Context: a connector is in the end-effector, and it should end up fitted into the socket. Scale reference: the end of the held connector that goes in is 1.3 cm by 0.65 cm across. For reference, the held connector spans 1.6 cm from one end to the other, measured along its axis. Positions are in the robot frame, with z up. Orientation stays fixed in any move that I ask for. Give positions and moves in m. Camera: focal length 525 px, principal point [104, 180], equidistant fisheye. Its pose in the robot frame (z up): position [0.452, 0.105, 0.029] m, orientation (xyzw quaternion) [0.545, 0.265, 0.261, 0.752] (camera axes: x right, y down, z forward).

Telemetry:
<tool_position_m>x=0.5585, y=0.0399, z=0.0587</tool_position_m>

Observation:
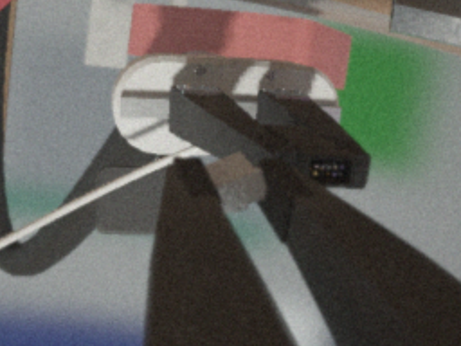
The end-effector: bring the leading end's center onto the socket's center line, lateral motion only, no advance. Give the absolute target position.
x=0.5826, y=0.0616, z=0.0558
